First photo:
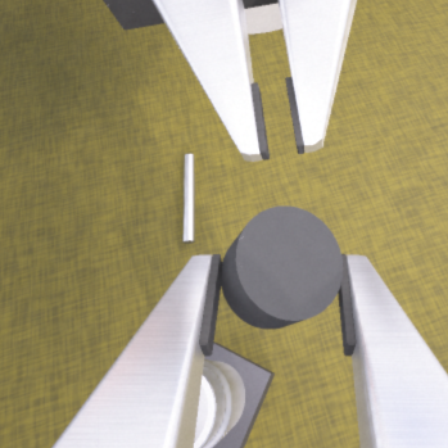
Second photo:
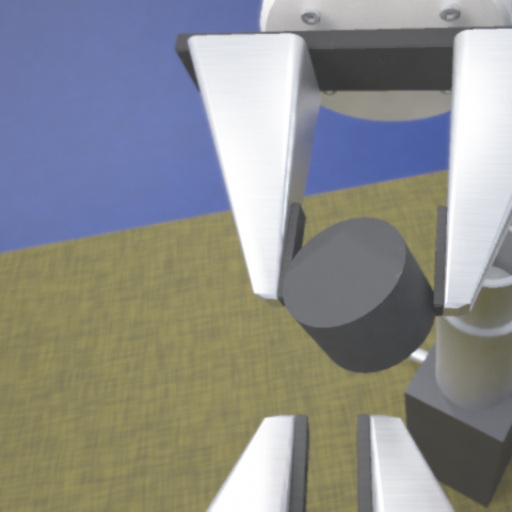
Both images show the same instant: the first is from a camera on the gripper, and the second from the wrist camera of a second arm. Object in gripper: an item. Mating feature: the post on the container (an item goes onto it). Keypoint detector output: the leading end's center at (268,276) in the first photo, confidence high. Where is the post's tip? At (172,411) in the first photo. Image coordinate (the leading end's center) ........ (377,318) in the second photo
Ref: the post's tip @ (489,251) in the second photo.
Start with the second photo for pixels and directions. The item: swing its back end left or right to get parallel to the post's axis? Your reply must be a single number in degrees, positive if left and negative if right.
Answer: -19

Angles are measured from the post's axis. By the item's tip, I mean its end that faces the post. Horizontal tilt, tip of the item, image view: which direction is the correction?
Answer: Left

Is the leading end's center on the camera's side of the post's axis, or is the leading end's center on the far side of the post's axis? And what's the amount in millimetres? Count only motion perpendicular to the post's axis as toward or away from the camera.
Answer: 34.0 mm to the camera's side
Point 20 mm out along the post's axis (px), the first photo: (151,418)
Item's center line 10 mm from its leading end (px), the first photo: (279,268)
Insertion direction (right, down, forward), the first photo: [0.00, 0.49, 0.87]
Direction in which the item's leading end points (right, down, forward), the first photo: [-0.33, 0.47, 0.82]
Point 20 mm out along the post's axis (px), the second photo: (495,200)
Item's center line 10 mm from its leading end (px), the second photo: (360,294)
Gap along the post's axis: 15.0 mm
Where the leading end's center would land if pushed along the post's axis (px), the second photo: (381,351)
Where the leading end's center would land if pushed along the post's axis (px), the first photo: (270,285)

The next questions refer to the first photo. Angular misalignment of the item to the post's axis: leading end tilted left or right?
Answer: Left

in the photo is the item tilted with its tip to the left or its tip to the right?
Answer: left
